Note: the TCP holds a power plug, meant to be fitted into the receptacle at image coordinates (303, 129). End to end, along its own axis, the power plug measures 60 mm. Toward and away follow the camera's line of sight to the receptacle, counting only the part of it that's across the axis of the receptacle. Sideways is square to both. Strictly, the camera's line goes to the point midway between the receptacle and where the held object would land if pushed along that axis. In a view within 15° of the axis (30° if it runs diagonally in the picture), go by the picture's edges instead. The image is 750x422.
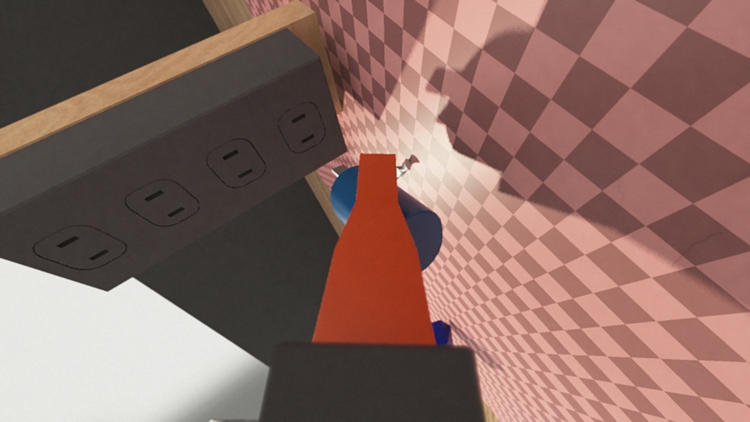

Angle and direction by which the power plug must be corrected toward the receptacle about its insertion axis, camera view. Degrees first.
9° counterclockwise
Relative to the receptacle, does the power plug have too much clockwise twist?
Yes.
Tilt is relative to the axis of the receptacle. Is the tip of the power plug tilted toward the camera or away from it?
away
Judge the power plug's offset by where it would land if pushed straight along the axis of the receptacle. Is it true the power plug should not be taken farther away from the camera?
Yes
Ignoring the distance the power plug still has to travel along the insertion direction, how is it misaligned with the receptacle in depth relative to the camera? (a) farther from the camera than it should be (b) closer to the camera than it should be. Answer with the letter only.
a
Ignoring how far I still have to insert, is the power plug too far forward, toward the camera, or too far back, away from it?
It's too far back.
